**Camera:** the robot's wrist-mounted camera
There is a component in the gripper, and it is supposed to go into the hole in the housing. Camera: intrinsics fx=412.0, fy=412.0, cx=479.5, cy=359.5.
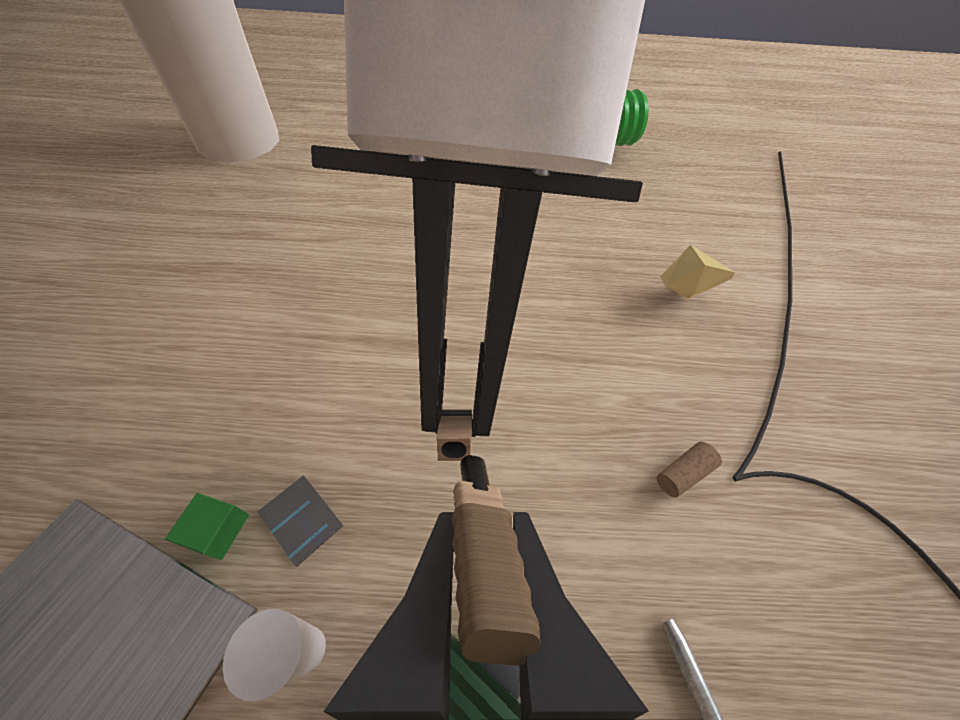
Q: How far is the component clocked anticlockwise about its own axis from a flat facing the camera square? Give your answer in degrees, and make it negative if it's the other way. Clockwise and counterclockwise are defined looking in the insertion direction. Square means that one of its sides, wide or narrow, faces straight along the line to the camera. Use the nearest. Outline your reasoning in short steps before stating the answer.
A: Across its tip, its midline runs from [461, 461] to [484, 465]
Square to the camera, that would run from [460, 465] to [484, 461]
So it's rolled about 24° clockwise
Answer: -24

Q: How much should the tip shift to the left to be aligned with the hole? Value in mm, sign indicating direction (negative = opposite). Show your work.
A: Tip at [472, 463], hole at [453, 449]
Gap along the axis ≈ 4.5 mm
Pushed straight in, it lands at [472, 456]
Its miss has a component of 19.3 px to the right
Scale that way ≈ 2.68 px/mm
Offset = 19.3 / 2.68 = 7.2 mm
Answer: 7.2

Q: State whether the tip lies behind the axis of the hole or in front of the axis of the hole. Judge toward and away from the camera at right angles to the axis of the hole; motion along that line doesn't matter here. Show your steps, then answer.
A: Tip at [472, 463], hole at [453, 449]
Gap along the axis ≈ 4.5 mm
Pushed straight in, it lands at [472, 456]
Its miss has a component of 5.2 px away from the viewer
Scale that way ≈ 2.3 px/mm
Offset = 5.2 / 2.3 = 2.3 mm
Answer: Behind

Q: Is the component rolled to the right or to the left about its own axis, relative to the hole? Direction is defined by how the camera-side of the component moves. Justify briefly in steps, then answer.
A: Across its tip, its midline runs from [461, 461] to [484, 465]
Matched to the hole, that would run from [460, 464] to [484, 462]
So it's rolled about 17° to the right
Answer: Right

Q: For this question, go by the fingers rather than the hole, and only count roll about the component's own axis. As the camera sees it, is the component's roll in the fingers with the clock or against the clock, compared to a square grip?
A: with the clock

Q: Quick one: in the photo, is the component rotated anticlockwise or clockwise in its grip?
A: It's rotated clockwise in its grip.

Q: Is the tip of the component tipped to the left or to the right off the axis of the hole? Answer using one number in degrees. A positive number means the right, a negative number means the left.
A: -6

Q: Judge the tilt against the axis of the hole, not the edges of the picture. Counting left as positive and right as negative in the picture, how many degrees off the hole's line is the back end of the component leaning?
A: -6°
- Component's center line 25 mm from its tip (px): [480, 511]
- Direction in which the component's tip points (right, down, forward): [-0.11, -0.36, 0.93]
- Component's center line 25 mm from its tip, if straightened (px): [471, 510]
